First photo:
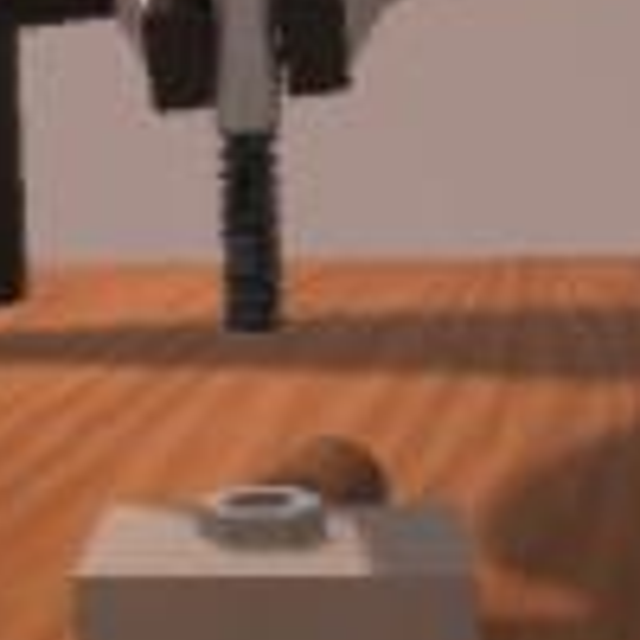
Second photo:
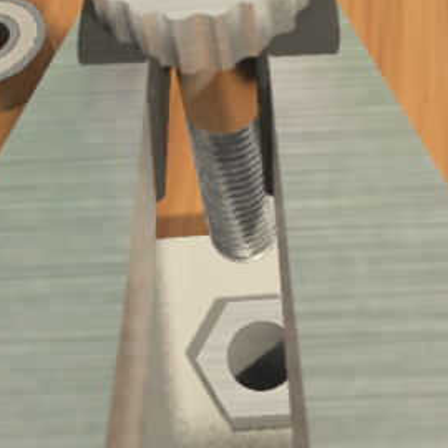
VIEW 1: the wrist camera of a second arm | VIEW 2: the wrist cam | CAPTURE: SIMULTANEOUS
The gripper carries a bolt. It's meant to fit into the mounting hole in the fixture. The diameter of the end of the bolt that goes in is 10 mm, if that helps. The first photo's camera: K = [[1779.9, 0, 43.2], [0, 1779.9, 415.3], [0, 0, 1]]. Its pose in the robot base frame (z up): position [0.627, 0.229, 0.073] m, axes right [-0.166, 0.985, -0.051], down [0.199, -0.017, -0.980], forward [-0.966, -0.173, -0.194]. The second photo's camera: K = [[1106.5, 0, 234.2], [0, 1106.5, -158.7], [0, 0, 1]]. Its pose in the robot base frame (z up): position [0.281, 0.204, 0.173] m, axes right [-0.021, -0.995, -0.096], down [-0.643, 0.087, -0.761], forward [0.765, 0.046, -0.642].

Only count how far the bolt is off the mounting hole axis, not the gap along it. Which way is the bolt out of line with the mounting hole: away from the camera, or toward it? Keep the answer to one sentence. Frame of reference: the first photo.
It is out of line toward the camera.
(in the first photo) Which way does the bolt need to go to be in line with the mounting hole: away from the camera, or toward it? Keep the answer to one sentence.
It needs to go away from the camera.
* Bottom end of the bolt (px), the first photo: (254, 333)
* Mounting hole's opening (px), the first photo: (259, 500)
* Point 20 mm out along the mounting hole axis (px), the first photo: (256, 372)
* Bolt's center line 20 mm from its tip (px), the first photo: (250, 198)
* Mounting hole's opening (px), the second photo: (261, 355)
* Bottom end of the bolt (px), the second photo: (244, 232)
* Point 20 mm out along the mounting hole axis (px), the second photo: (250, 289)
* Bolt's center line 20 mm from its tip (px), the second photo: (230, 148)
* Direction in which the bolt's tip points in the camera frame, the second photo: [0.10, 0.76, 0.64]
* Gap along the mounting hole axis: 27 mm
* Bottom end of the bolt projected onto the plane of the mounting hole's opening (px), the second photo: (259, 324)
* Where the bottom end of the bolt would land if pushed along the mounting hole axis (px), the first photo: (259, 508)
